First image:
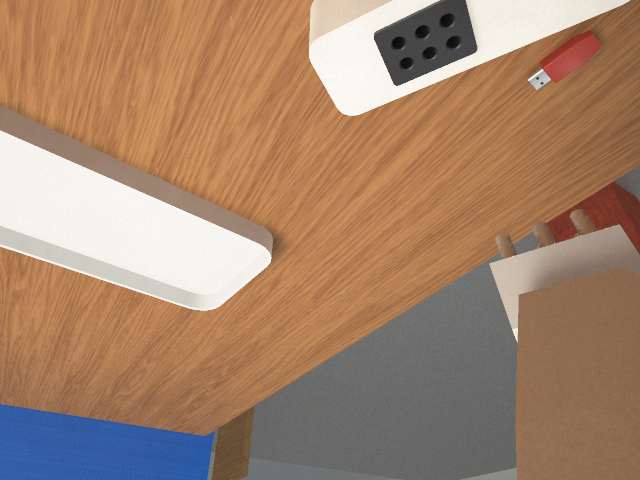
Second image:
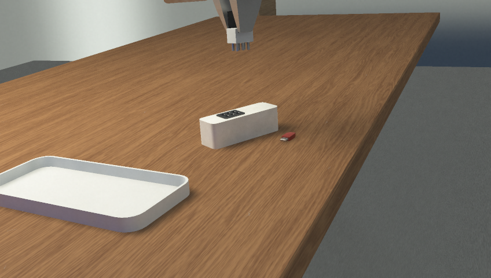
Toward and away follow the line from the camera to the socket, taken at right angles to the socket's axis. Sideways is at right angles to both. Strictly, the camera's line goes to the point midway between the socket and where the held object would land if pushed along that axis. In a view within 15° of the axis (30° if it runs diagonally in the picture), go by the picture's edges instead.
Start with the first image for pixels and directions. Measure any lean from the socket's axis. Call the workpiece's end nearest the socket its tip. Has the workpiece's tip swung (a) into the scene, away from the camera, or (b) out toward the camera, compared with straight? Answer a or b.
a

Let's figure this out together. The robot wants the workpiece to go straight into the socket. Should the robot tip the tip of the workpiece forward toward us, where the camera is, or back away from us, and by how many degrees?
Forward toward us, 4 degrees.

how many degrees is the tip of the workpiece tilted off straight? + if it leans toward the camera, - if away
-4°

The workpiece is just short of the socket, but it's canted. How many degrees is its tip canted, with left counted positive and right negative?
+3°

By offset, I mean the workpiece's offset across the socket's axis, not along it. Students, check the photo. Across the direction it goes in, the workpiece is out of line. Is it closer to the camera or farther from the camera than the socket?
Farther

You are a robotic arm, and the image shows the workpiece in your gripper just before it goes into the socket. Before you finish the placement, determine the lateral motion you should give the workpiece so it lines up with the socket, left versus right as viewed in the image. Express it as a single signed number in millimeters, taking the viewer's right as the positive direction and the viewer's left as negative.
-12 mm

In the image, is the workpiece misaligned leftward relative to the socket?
No
